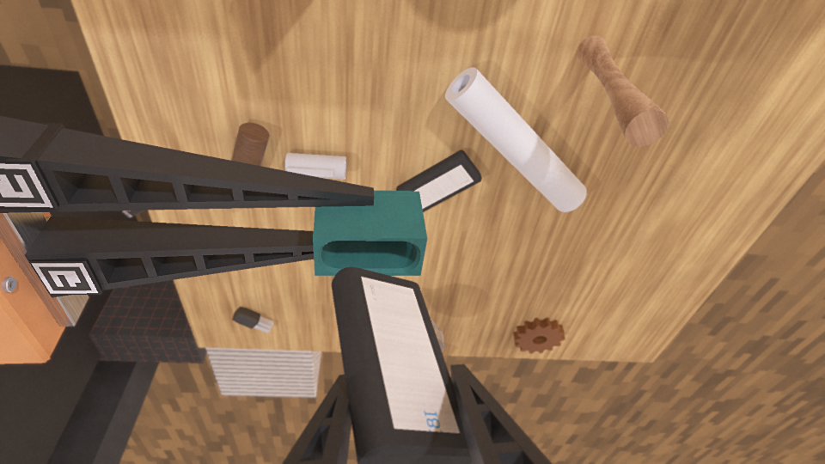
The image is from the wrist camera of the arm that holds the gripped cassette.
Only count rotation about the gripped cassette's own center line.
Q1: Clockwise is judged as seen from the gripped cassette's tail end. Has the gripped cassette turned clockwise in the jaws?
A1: Yes
